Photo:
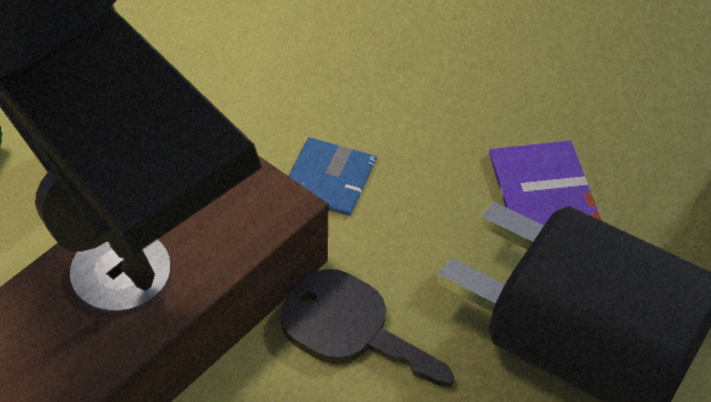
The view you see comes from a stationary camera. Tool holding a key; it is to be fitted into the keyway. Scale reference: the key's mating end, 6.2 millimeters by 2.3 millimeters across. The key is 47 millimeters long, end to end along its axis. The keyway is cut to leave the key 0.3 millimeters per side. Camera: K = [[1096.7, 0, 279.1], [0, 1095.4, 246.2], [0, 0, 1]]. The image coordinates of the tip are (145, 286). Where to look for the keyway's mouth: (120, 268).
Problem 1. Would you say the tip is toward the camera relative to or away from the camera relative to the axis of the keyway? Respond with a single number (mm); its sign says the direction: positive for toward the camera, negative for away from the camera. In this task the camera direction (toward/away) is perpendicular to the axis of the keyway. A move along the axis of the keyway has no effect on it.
8
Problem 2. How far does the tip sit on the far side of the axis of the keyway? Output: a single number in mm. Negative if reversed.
-8
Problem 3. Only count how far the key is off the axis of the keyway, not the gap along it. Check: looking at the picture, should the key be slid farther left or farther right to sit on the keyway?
Farther left
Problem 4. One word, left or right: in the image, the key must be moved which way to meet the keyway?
left
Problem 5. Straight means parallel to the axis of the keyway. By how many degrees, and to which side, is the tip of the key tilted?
10° to the right
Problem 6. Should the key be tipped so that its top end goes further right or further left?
right
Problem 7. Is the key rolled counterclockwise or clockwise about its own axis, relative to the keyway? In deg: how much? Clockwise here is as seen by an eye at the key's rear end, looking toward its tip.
clockwise, 11 deg
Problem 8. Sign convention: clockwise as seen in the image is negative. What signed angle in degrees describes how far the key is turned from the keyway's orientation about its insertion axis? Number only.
-11
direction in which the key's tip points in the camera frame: [0.19, 0.57, 0.80]
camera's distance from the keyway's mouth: 26.5 cm
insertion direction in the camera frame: [0.02, 0.60, 0.80]
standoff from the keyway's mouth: 2 mm
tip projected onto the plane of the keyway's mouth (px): (146, 290)
